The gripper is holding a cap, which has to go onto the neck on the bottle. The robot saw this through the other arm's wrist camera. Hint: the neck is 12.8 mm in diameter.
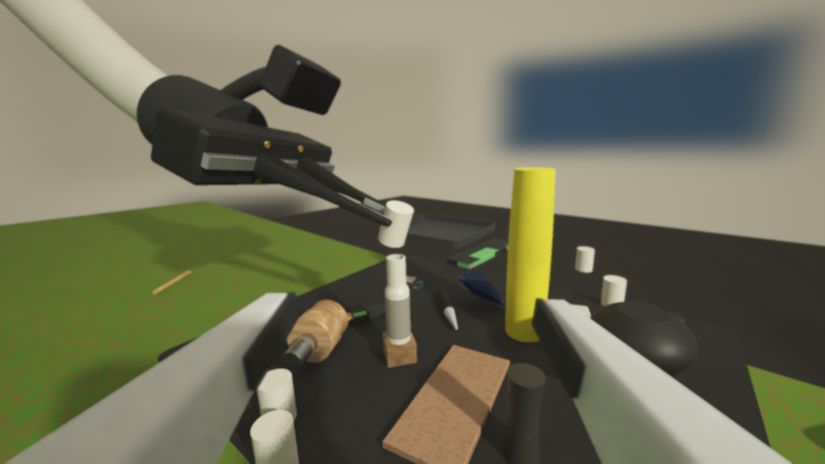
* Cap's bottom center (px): (391, 240)
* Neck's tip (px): (395, 257)
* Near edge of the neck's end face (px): (395, 260)
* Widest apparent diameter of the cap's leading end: 26 px
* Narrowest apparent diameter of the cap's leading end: 13 px
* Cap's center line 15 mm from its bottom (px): (396, 221)
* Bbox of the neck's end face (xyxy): [386, 254, 405, 260]
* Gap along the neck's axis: 10.0 mm
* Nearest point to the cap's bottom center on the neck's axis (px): (395, 243)
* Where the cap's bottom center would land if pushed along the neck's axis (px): (391, 254)
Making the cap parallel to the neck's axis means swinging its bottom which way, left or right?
Right
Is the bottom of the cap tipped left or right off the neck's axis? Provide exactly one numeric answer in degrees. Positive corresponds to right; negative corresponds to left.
-15.4
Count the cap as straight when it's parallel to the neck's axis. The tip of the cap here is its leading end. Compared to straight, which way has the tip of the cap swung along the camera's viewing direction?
Away from the camera
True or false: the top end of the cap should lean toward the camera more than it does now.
False
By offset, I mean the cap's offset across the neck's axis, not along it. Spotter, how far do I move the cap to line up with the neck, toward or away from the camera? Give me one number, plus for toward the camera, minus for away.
+6.8 mm
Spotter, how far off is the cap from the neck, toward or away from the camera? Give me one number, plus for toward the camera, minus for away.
-6.8 mm
